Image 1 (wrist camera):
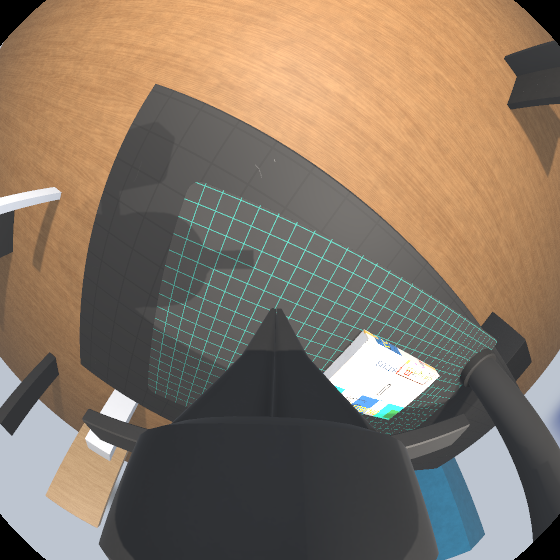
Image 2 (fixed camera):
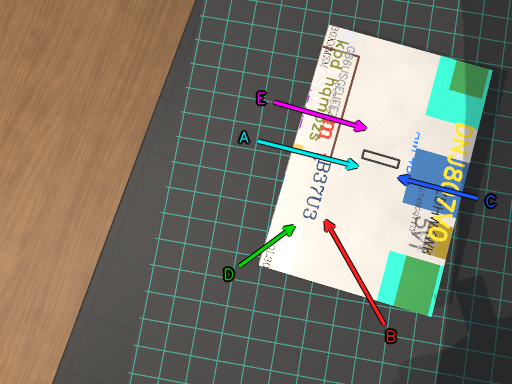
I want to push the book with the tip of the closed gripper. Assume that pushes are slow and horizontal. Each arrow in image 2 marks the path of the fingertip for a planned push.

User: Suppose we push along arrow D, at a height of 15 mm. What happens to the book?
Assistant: It slides, and turns counterclockwise by about 10° (seen from above).
